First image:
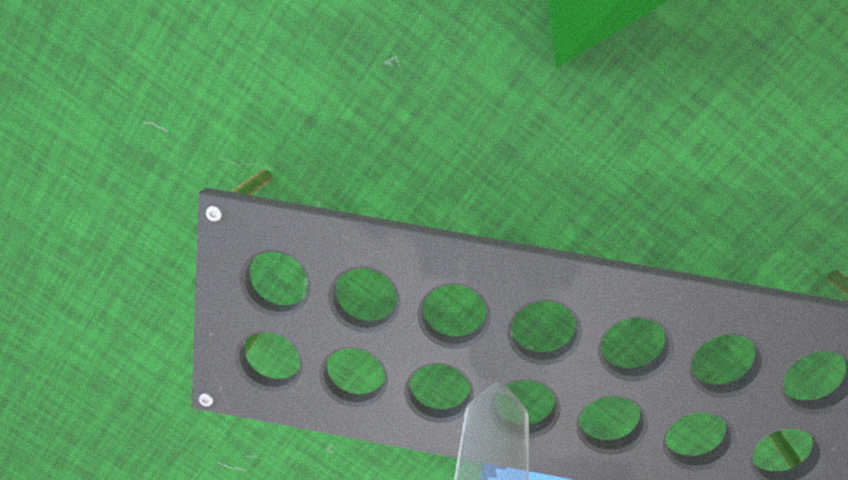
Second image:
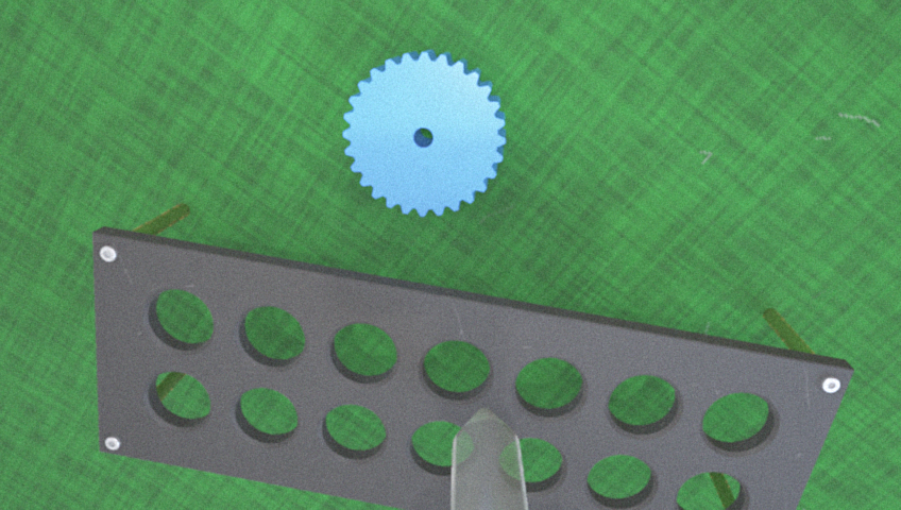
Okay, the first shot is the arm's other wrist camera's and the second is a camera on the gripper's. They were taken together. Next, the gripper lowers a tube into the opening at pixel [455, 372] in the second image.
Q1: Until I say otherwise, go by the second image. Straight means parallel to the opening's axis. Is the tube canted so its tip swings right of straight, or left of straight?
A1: Left
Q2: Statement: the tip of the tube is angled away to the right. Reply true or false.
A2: false
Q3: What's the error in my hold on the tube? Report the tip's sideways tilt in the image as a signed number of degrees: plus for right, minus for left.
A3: -4°
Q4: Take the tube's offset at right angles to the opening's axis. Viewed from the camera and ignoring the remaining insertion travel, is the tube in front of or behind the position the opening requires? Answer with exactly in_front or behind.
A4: behind
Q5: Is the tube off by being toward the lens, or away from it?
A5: Away from the lens, 10.0 mm.
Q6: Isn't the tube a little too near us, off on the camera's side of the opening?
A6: No
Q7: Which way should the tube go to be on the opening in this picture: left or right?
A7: left
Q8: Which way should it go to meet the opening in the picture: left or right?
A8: Left
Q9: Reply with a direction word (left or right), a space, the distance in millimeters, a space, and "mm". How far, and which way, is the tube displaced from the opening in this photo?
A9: right 10.0 mm
